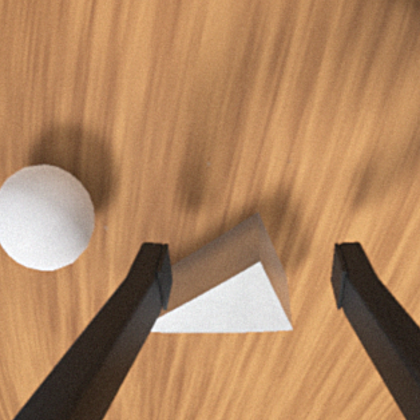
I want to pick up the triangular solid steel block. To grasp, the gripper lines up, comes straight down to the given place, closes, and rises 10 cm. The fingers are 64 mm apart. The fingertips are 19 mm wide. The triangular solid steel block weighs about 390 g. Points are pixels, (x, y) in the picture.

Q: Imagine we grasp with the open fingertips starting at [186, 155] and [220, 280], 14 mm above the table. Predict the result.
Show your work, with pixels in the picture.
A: Way in: a finger hits the triangular solid steel block at [241, 312].
Answer: A finger hits the triangular solid steel block on the way in.
